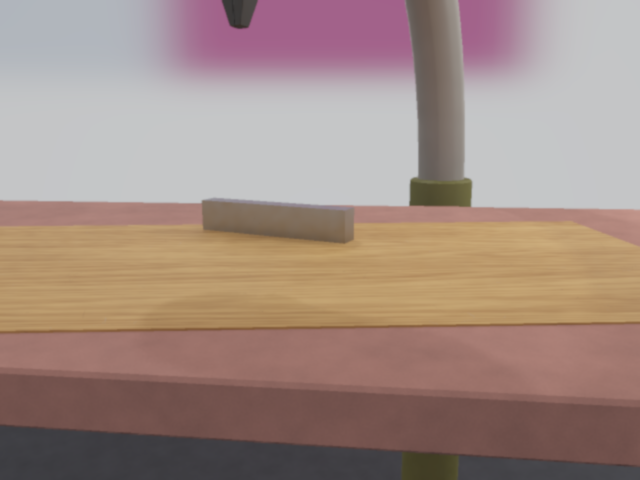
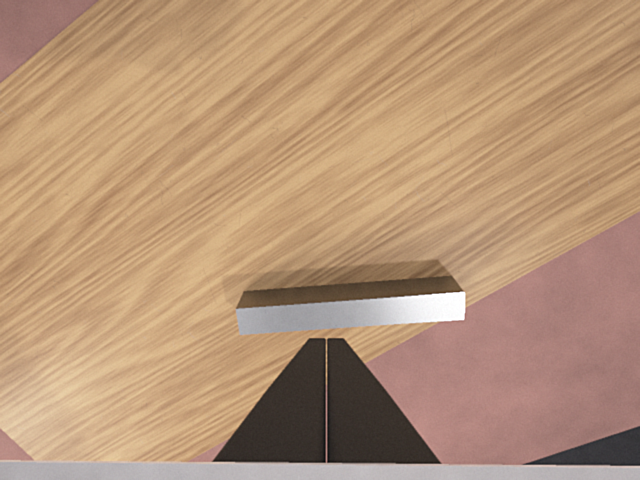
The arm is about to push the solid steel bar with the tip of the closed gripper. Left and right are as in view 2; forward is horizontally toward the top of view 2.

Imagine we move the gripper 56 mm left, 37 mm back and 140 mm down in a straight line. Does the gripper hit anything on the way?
No.
